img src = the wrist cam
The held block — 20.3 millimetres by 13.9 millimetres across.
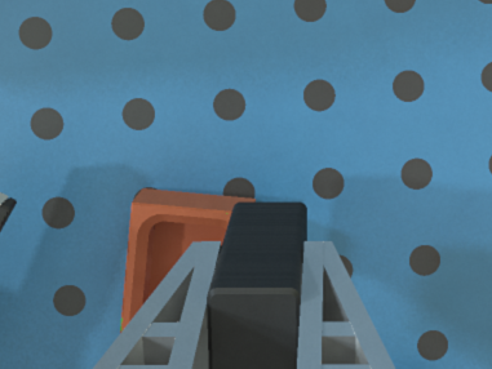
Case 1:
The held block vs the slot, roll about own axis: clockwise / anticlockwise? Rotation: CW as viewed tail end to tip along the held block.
Anticlockwise
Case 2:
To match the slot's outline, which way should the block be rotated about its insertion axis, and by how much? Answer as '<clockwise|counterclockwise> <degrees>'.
clockwise 6
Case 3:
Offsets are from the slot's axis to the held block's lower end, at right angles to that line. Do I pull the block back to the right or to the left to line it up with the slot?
left
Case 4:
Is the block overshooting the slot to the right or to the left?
right
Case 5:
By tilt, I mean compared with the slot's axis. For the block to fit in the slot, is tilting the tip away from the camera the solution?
Yes
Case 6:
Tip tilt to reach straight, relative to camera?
8° away from the camera.
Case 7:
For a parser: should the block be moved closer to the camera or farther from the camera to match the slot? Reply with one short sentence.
It should be moved farther from the camera.
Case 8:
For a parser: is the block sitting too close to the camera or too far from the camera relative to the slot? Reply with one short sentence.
It is too close to the camera.
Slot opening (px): (184, 282)
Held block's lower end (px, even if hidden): (270, 251)
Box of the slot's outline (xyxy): [138, 222, 232, 342]
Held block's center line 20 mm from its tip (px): (262, 302)
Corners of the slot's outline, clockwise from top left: (148, 222), (232, 230), (220, 342), (138, 335)
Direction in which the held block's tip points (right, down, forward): [-0.02, -0.21, 0.98]
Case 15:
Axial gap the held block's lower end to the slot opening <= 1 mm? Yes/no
No
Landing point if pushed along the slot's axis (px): (272, 237)
